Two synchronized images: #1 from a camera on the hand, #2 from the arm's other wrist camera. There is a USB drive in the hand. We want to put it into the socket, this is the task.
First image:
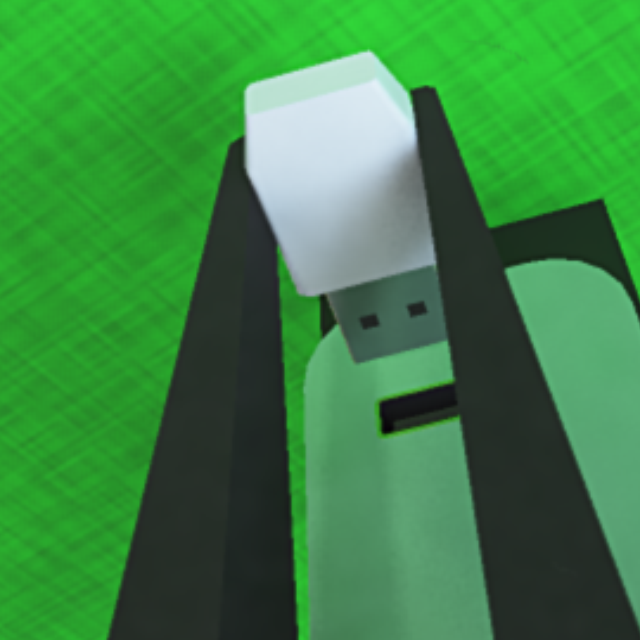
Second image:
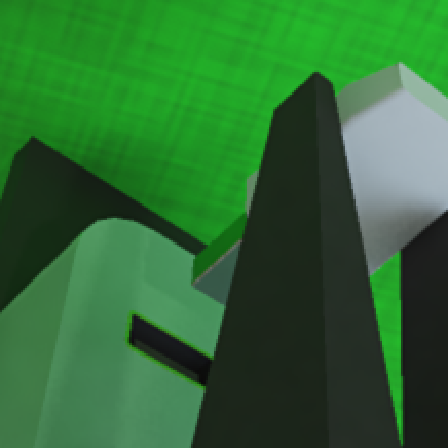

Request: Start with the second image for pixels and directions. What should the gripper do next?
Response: It's lined up and straight, so guide it straight in.

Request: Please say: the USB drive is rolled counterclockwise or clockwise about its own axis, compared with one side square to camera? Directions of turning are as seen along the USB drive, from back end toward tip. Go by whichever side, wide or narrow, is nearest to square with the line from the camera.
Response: Counterclockwise
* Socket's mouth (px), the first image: x=432, y=405
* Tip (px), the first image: x=405, y=337
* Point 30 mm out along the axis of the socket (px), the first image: x=358, y=207
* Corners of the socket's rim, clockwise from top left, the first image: x=378, y=401, x=481, y=375, x=488, y=409, x=381, y=436
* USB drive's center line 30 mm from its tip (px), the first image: x=325, y=124
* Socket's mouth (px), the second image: x=171, y=352
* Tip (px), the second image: x=231, y=297
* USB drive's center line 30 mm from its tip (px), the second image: x=409, y=136
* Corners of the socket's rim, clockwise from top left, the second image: x=132, y=312, x=212, y=359, x=211, y=391, x=127, y=344
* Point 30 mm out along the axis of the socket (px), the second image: x=342, y=199
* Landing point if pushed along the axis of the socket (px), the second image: x=170, y=351
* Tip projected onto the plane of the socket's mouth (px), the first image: x=431, y=405
